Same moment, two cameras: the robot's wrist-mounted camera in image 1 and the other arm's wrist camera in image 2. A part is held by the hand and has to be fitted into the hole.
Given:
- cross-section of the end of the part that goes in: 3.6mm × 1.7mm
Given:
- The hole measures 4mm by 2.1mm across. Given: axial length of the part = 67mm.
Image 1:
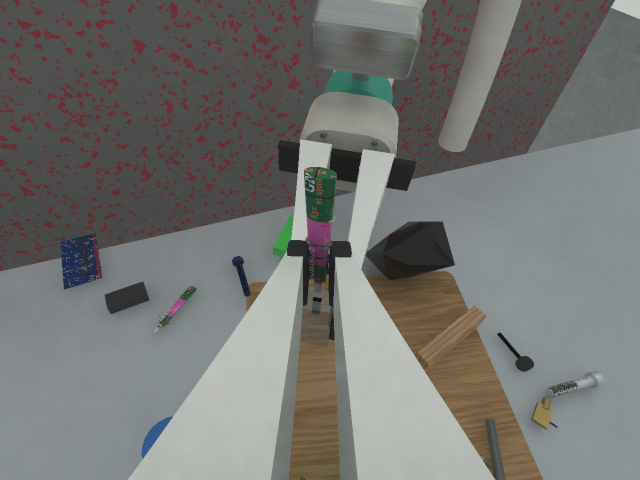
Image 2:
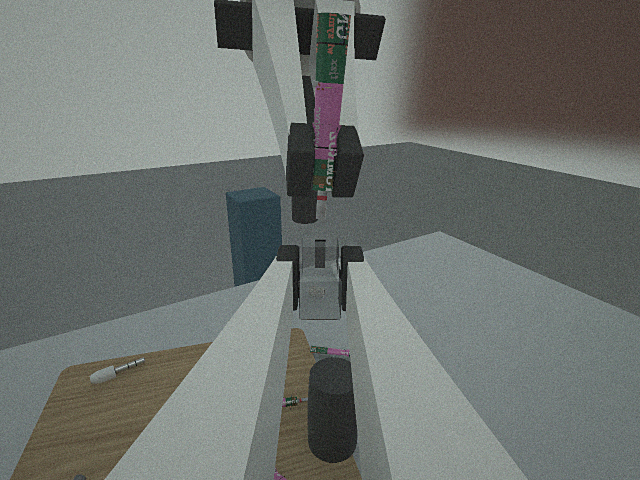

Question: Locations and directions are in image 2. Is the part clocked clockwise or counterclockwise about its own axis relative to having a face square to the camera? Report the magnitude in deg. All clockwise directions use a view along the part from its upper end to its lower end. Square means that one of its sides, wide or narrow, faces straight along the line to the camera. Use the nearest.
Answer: Unclear from this view: probably between 24.0° clockwise and 25.0° counterclockwise. A closer look or another angle would help.

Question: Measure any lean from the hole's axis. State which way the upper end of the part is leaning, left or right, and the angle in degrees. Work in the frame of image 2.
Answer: Right, 2.9 degrees

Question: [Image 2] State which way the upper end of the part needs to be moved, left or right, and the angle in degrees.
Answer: Left, 2.9 degrees

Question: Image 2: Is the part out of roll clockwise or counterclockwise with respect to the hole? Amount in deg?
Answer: Can't tell exactly from this view: somewhere between 34.0° clockwise and 1.0° counterclockwise. I'd look again from closer, or from another side.

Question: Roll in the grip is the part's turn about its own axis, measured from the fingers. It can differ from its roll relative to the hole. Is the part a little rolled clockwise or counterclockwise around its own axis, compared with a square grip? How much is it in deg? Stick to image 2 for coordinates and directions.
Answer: Unclear from this view: probably between 29.0° clockwise and 7.0° counterclockwise. I'd look again from closer, or from another side.
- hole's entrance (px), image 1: (317, 299)
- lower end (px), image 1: (318, 291)
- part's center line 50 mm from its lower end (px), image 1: (319, 212)
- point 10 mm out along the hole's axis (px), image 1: (318, 287)
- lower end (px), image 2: (320, 218)
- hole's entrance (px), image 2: (320, 240)
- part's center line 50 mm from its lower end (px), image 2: (330, 75)
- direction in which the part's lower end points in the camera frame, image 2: [-0.06, 0.92, 0.38]
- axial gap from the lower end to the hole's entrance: 8.6 mm
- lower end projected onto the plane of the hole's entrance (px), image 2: (320, 239)
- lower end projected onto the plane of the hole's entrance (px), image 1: (316, 301)

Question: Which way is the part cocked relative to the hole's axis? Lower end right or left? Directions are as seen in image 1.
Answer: right
